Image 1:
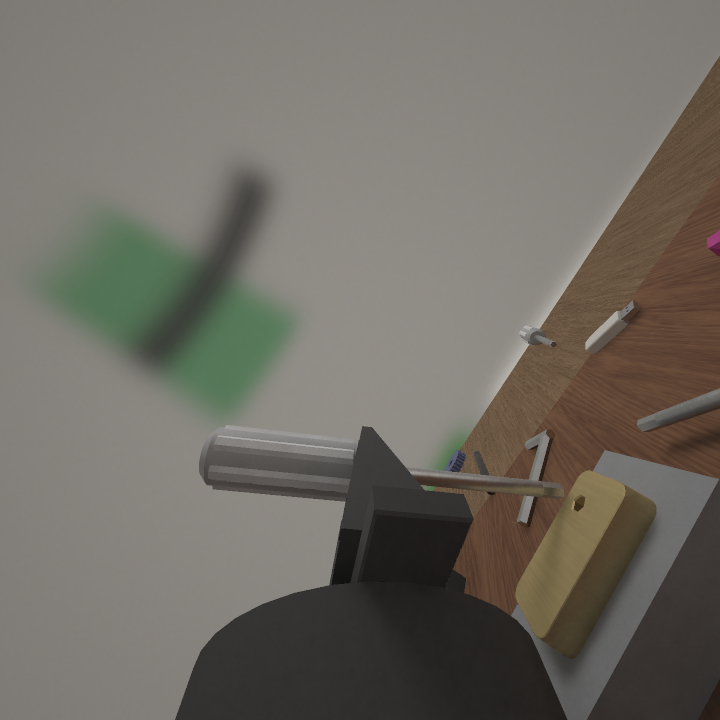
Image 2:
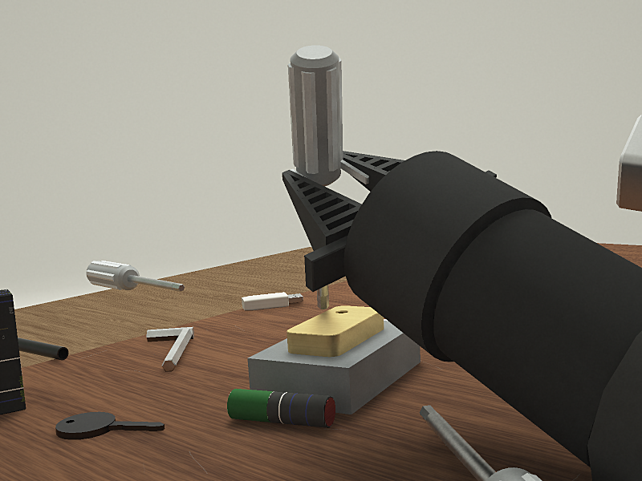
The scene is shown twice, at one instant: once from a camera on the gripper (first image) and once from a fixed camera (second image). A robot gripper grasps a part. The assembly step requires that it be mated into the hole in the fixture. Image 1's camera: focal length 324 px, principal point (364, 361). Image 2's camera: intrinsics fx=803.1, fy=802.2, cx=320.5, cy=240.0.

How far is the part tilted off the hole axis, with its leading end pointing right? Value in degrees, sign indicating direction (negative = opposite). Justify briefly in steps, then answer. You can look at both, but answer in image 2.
Leading end at (323, 306)
50 mm back along its center line: (320, 233)
If it were straight, that would be at (317, 218)
The difference has a component of 2.5 px right
At about 1.85 px/mm, that's 2.5 / 1.85 = 1.4 mm
Its back end leans asin(1.4 / 50) = 2° that way, so its leading end points left
Answer: -2
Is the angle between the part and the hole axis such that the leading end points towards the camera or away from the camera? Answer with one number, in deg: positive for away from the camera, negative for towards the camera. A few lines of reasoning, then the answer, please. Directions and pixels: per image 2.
If it were straight, the part would be seen about 77° from end-on
It's seen about 50° from end-on
Its back end leans 77 - 50 = 27° towards the camera, so its leading end points away from the camera
Answer: 27
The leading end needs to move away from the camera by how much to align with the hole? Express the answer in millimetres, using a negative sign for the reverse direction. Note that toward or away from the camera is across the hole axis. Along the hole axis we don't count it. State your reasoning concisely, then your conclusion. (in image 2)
Image 2: leading end at (323, 306), hole at (341, 311)
Image 1: leading end at (560, 491), hole at (578, 503)
Let g be the gap along the axis, d the offset away from image 2's camera, and s the offset to the right in image 2
s ≈ -10.2 mm
In image 2 it looks 3.6 mm out along the axis: 0.97 g + 0.23 d = 3.6
In image 1 it looks -0.5 mm across the axis (down is positive): -0.88 d - 0.47 s = -0.5
Solving: g = 2.3 mm, d = 6.0 mm
Answer: -6.0
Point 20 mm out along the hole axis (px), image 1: (531, 475)
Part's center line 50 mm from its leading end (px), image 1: (451, 479)
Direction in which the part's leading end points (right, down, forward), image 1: [0.99, 0.13, 0.10]
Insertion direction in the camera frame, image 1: [0.85, 0.50, -0.18]
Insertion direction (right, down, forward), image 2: [0.06, 0.99, 0.14]
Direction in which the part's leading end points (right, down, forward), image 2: [0.03, 0.81, 0.58]
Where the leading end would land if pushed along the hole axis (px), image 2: (323, 310)
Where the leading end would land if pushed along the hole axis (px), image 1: (565, 494)
